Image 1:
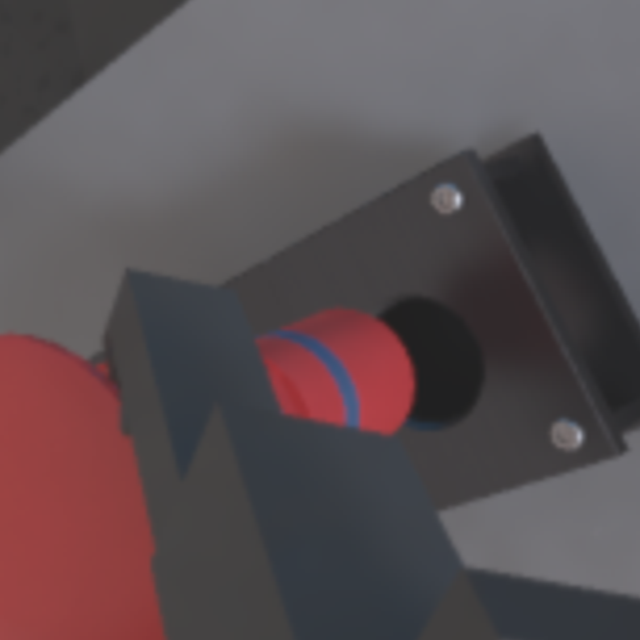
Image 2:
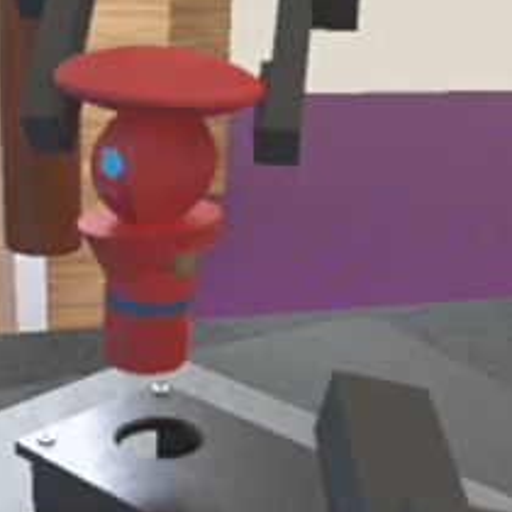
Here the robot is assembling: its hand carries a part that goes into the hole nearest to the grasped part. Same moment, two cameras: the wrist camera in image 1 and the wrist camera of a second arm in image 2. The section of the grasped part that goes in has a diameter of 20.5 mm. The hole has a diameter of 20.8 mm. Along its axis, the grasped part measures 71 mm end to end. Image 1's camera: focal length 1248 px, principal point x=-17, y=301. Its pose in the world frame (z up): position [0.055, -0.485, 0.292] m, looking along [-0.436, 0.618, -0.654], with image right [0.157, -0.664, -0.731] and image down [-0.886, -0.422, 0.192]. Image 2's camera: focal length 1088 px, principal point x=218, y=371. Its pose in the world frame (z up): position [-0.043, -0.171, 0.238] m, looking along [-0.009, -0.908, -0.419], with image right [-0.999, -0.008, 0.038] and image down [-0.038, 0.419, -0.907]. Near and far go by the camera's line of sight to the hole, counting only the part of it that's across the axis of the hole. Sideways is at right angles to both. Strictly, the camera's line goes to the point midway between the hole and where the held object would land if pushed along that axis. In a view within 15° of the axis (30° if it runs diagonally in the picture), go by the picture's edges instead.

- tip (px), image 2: x=144, y=357
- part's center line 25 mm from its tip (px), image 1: x=253, y=420
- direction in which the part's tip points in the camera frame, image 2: [-0.08, 0.90, 0.42]
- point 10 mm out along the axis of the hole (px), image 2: x=159, y=401
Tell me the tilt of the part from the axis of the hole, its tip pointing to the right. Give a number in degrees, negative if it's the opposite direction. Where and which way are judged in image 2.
-2.3
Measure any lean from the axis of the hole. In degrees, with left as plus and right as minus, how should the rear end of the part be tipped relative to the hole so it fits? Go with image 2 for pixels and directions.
+2.3°
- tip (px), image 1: x=353, y=373
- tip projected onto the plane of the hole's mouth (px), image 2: x=143, y=436
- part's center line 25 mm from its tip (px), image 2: x=149, y=259
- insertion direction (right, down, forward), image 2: [-0.04, 0.91, 0.42]
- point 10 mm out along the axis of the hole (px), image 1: x=385, y=377
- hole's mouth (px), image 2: x=159, y=437
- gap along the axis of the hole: 22 mm
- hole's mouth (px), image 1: x=417, y=363
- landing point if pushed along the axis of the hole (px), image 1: x=425, y=342
